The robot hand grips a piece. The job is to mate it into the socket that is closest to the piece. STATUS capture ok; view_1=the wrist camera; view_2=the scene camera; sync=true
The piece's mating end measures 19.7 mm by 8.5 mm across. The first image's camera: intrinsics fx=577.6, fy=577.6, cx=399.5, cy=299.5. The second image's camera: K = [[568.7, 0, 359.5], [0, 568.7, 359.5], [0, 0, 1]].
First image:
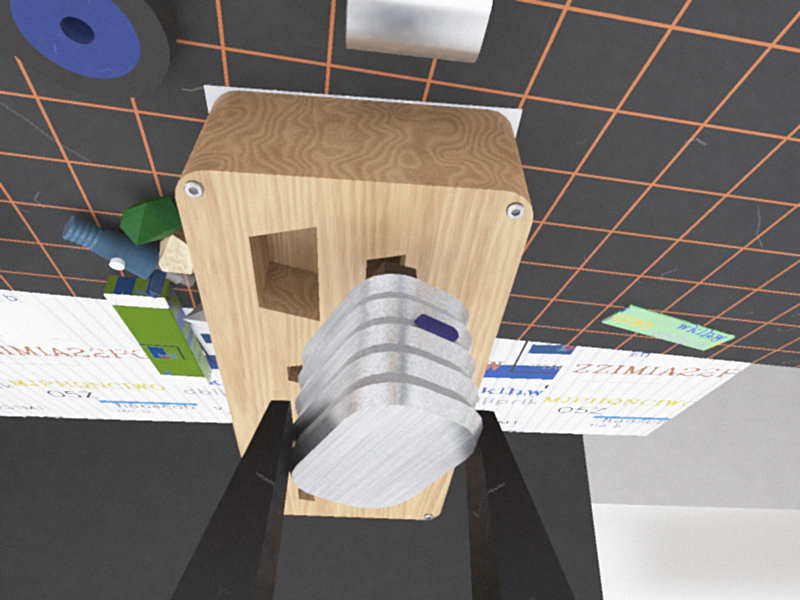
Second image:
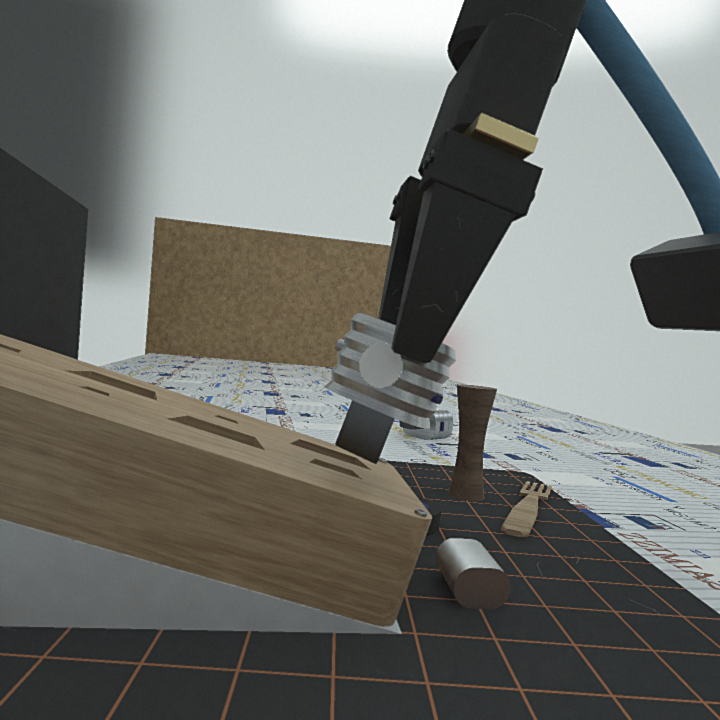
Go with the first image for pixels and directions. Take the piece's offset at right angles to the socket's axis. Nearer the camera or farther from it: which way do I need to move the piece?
Farther from it.
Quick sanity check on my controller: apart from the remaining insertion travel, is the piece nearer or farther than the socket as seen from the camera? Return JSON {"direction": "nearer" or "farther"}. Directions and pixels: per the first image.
{"direction": "nearer"}
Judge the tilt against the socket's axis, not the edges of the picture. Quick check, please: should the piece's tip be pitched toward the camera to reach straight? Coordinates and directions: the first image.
Yes
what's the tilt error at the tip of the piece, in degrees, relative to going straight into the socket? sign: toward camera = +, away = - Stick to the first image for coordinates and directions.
-1.6°
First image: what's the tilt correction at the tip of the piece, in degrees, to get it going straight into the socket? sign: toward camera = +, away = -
+1.6°
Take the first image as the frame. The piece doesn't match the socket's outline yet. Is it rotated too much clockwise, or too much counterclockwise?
It's rotated too much clockwise.
